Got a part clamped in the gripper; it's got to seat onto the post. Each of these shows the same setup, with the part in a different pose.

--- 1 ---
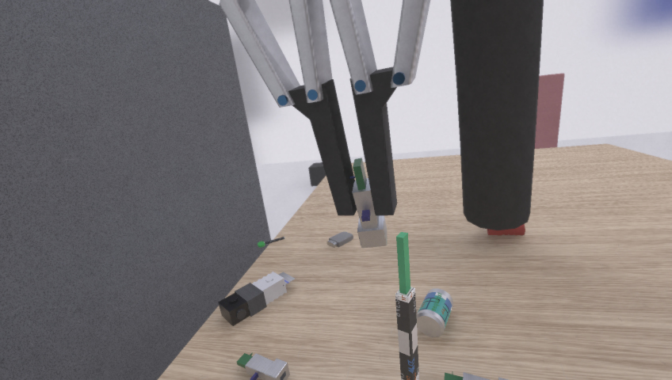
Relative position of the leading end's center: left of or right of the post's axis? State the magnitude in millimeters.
Left, 15.2 mm
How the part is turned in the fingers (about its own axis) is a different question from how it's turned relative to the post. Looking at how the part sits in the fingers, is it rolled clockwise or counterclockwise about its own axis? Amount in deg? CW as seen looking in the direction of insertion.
Counterclockwise, 10.8°
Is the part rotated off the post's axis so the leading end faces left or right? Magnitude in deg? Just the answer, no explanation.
Right, 5.7°
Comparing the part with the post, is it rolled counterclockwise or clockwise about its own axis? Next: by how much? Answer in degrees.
Counterclockwise, 24.5°
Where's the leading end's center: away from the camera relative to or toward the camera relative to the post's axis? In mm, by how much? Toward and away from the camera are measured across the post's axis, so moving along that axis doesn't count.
Toward, 6.8 mm
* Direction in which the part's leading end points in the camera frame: [0.25, 0.86, 0.44]

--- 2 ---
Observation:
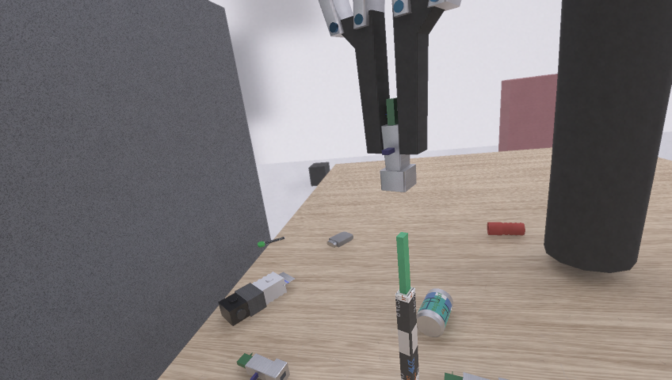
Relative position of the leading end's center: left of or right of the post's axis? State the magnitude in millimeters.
Left, 0.1 mm
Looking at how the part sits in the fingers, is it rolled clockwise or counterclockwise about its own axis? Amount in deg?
Counterclockwise, 4.4°
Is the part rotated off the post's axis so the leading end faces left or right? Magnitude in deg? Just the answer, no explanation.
Right, 0.1°
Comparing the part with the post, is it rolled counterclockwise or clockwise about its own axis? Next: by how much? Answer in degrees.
0.0°
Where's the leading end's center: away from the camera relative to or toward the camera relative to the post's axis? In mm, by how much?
Toward, 0.2 mm
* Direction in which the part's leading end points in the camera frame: [0.13, 0.95, 0.30]

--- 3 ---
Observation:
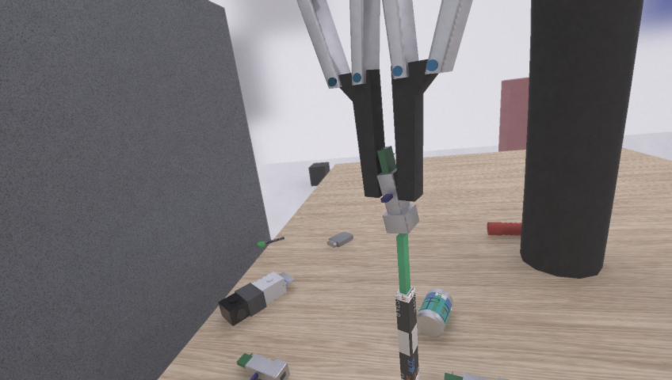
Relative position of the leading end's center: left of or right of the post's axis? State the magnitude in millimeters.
Right, 0.9 mm
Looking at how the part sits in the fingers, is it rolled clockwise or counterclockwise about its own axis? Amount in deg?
Counterclockwise, 0.2°
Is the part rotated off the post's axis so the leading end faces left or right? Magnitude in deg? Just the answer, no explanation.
Right, 9.3°
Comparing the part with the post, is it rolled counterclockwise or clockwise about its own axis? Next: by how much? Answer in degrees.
0.0°
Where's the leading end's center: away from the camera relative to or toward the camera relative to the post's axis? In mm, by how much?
Away, 0.9 mm
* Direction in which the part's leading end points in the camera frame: [0.27, 0.93, 0.23]

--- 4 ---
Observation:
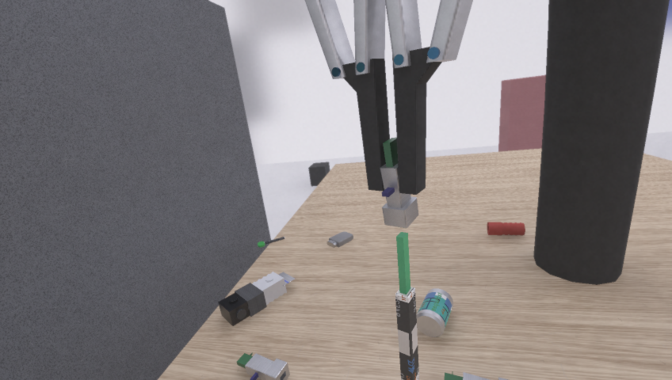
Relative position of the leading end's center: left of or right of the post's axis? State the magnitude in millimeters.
Right, 0.3 mm
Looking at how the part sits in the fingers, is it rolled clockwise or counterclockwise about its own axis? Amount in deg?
Counterclockwise, 0.1°
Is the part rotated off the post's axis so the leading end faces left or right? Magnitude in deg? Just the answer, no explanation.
Right, 4.1°
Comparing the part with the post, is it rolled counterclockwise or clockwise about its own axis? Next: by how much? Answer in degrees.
Clockwise, 2.7°
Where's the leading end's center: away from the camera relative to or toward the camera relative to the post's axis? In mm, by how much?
Away, 1.4 mm
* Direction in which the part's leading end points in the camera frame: [0.21, 0.91, 0.35]
